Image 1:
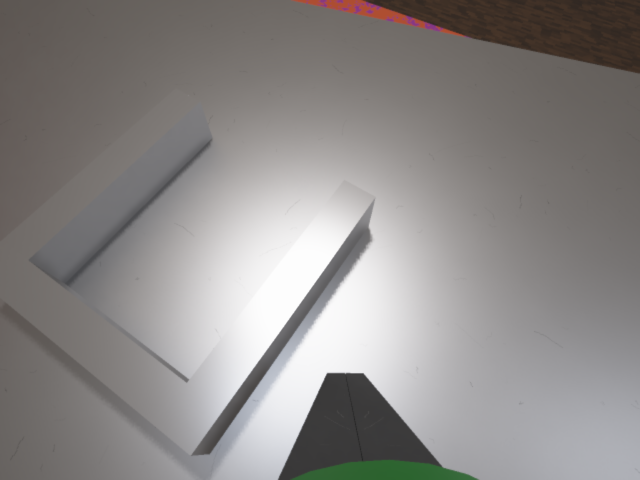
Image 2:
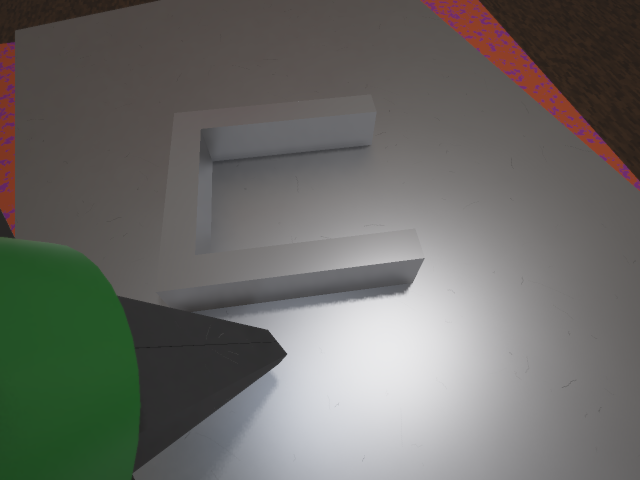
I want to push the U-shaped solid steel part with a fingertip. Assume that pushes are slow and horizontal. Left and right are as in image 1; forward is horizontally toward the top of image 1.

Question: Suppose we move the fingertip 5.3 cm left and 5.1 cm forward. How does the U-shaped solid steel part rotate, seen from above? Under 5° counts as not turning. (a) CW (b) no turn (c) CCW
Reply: c

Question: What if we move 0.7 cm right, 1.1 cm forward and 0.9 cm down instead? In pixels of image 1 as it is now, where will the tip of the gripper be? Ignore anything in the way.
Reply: (360, 352)
